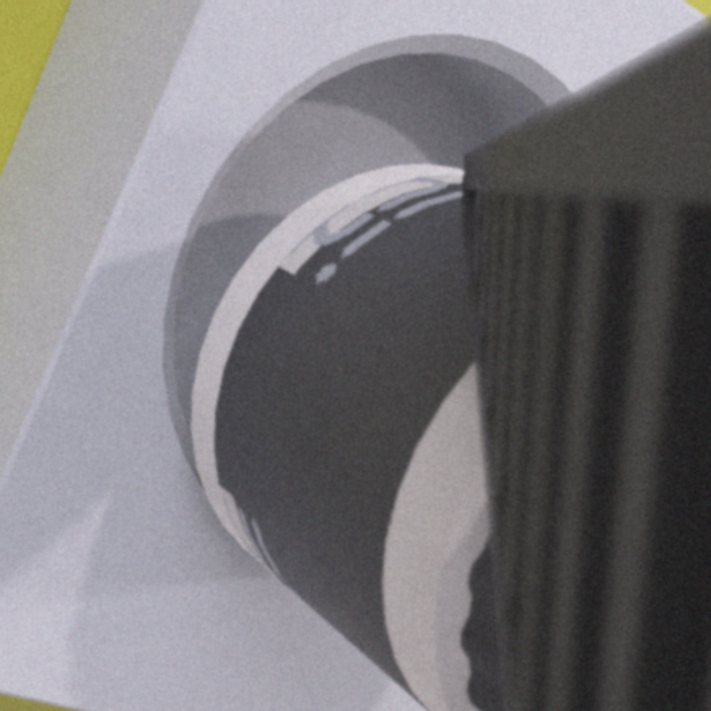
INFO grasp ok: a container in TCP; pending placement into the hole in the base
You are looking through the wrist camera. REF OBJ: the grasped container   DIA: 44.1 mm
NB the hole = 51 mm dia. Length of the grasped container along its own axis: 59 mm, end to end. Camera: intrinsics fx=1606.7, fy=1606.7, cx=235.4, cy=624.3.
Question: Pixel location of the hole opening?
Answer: (407, 317)
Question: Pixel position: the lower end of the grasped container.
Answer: (377, 378)
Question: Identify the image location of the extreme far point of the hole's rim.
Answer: (563, 410)
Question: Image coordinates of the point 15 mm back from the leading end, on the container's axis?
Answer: (458, 428)
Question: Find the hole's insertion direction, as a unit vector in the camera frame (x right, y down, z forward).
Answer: [-0.45, -0.43, 0.78]
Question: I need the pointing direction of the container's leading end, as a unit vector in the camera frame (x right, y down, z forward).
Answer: [-0.45, -0.43, 0.78]
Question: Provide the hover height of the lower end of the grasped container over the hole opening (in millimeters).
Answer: 1 mm
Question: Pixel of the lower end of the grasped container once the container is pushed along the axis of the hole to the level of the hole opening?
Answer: (371, 375)
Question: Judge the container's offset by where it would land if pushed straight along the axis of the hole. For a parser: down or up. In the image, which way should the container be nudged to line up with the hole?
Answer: up
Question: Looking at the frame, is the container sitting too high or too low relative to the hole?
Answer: Too low
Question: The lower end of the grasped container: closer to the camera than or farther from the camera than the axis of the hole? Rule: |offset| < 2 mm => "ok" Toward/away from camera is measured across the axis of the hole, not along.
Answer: ok
